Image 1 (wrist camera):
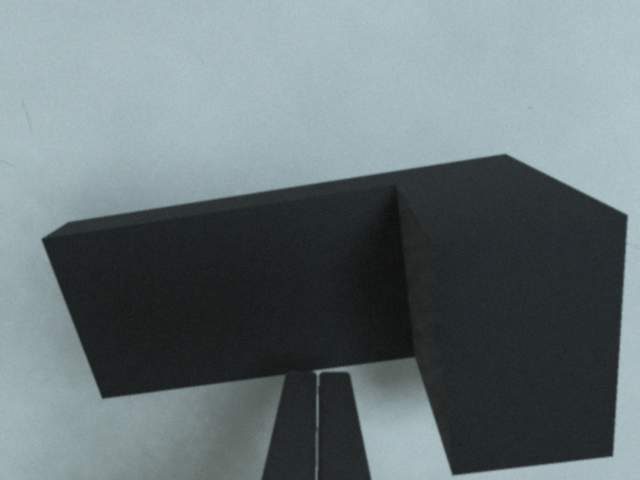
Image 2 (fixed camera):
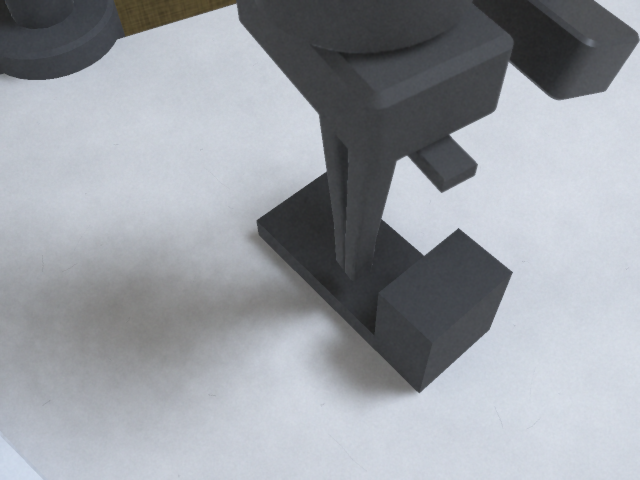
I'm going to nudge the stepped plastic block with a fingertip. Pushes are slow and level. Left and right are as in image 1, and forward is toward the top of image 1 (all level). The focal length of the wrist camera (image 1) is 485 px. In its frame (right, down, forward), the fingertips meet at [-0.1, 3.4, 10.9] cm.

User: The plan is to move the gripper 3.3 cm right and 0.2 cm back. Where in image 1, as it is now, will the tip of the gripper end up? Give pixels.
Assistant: [464, 399]

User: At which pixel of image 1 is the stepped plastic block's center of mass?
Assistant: [368, 290]

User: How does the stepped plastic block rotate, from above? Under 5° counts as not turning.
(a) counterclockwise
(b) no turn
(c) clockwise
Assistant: a
